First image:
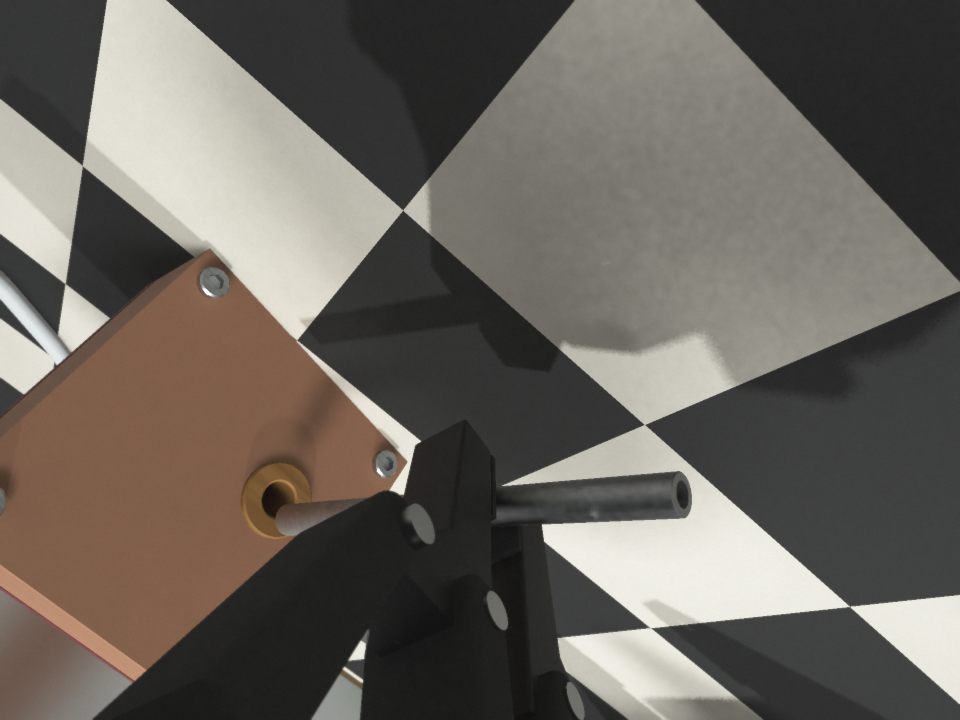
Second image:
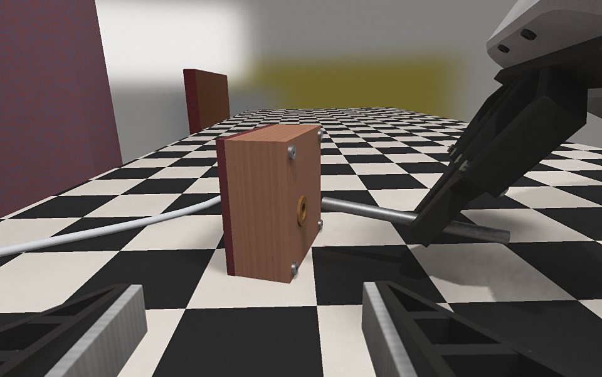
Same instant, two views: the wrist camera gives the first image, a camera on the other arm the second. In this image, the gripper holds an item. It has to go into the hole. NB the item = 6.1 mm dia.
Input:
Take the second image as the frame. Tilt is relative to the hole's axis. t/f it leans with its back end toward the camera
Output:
true
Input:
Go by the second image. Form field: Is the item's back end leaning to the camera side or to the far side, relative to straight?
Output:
The back end leans 2° to the camera side.
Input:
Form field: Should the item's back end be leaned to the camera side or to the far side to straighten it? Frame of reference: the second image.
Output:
The back end should be leaned 2° to the far side.
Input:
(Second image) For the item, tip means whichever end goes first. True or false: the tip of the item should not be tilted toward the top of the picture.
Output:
True
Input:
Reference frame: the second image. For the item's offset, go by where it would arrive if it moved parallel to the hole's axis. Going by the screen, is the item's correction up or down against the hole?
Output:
The correction is down on the screen.
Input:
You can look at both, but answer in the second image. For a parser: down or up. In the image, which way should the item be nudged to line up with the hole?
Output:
down
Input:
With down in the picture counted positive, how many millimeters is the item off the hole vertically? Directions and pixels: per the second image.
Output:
-5.2 mm
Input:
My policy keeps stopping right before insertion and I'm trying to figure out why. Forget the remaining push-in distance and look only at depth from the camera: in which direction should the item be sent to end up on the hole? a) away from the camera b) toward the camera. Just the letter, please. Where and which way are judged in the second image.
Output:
a
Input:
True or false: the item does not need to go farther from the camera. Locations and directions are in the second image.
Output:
False
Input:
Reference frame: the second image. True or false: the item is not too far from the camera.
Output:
True
